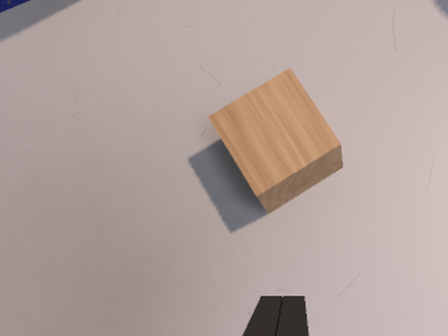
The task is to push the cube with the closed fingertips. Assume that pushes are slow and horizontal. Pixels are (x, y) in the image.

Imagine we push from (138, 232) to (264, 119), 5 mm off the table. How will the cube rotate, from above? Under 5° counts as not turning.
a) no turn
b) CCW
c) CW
c
